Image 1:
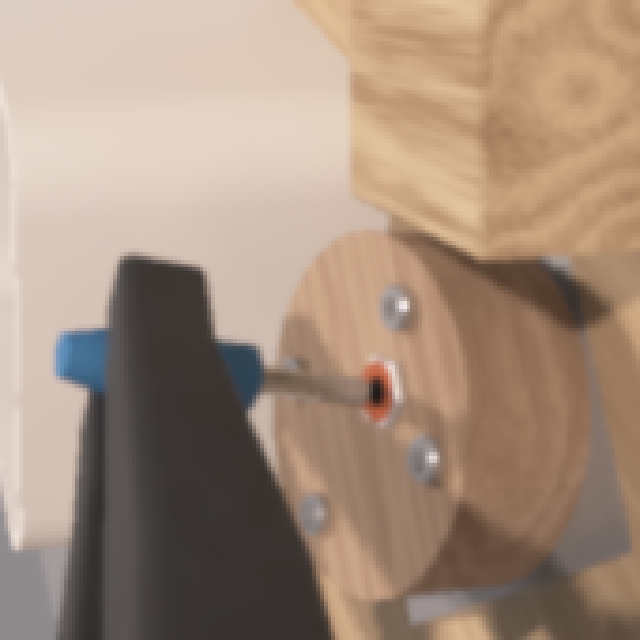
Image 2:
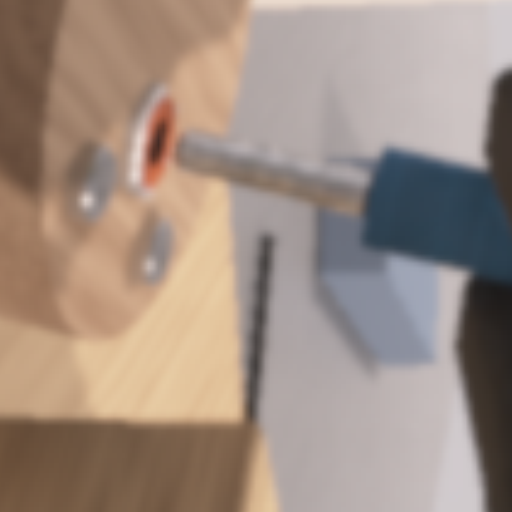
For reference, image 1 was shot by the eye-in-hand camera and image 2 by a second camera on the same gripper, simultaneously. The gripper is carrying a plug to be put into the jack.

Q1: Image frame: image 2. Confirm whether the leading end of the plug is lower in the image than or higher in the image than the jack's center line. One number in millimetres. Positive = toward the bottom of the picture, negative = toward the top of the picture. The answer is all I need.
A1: 0.0
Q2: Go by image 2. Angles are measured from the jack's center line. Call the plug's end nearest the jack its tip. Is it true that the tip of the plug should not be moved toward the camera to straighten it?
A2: Yes
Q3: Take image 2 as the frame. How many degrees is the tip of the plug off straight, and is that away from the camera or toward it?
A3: 7°, toward the camera
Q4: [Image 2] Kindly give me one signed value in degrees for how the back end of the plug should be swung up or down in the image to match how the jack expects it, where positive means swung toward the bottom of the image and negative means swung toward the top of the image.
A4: -2°
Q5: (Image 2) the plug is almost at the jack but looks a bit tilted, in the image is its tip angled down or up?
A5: its tip is angled up.
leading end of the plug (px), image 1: (365, 392)
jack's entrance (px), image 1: (377, 391)
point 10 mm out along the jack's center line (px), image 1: (314, 393)
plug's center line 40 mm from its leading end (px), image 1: (92, 359)
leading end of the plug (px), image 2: (178, 147)
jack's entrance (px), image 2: (158, 142)
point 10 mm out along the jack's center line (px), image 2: (263, 165)
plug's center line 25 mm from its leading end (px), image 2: (450, 214)
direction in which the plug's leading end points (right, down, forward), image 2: [-0.95, -0.22, 0.21]
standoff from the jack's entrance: 2.0 mm
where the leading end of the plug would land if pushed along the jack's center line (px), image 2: (157, 143)
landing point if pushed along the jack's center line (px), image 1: (377, 392)
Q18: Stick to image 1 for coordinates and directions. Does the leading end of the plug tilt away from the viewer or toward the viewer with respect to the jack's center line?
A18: toward
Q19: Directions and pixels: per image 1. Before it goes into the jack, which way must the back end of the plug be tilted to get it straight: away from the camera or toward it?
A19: The back end must be tilted 2° toward the camera.
